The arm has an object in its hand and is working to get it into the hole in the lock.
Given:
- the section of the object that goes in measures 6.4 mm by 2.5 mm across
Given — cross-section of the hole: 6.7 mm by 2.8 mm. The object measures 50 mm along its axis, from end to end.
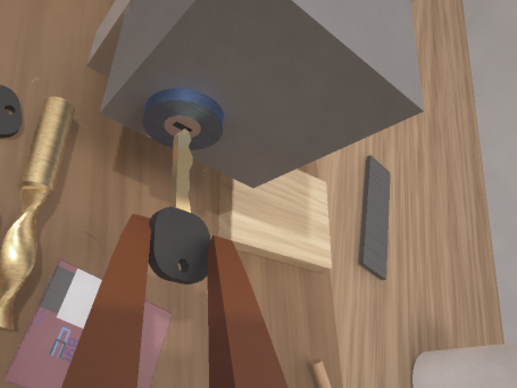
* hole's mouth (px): (182, 127)
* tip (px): (183, 131)
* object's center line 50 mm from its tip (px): (179, 280)
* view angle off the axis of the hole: 54 deg
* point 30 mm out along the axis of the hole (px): (169, 208)
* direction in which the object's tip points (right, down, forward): [0.03, -0.93, 0.37]
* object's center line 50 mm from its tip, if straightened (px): (160, 278)
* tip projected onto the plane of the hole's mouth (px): (184, 125)

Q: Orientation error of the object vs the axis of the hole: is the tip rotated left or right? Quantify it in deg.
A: left, 6 deg

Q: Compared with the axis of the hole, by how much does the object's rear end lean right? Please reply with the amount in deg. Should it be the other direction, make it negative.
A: 6

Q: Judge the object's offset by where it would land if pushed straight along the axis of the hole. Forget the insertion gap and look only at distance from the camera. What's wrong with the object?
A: Too close to the camera.

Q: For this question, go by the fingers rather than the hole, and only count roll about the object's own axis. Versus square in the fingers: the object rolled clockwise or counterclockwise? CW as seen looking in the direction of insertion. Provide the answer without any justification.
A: clockwise
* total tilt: 6 deg
